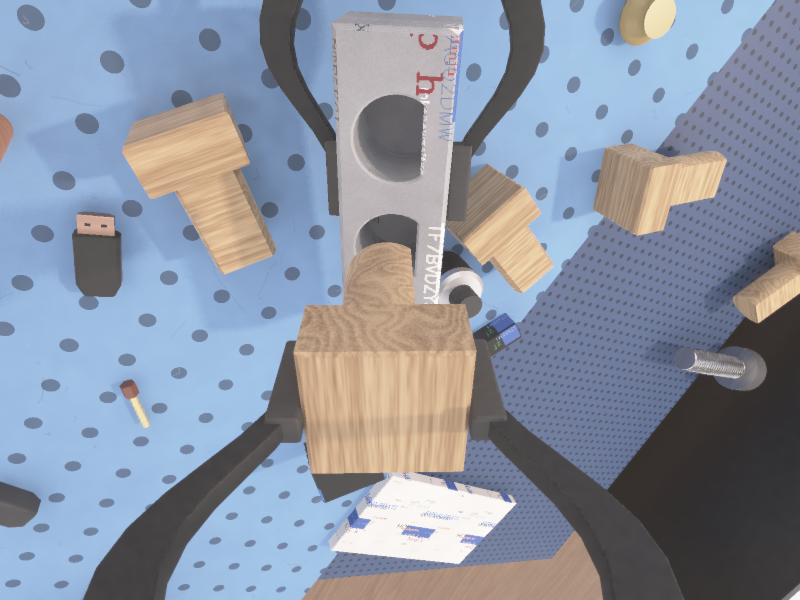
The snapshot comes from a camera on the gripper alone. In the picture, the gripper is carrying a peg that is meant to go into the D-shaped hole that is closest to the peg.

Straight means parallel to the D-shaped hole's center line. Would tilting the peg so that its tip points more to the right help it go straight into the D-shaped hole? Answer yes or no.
yes

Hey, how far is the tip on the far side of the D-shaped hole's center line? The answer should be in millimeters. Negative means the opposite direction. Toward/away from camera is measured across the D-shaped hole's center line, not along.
-0.1

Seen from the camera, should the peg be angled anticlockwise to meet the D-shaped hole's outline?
No

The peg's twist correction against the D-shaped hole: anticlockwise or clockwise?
The twist correction is clockwise.

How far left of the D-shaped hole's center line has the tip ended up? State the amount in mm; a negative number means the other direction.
0.1

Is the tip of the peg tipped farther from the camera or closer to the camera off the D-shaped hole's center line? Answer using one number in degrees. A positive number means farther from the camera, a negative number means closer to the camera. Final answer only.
4

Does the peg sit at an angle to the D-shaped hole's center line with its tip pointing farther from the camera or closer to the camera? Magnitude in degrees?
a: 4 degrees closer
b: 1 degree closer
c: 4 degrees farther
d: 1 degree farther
c
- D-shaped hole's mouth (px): (393, 250)
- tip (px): (387, 279)
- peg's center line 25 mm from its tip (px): (386, 319)
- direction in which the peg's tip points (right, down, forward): [-0.02, -0.53, 0.84]
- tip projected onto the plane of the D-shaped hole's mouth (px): (393, 249)
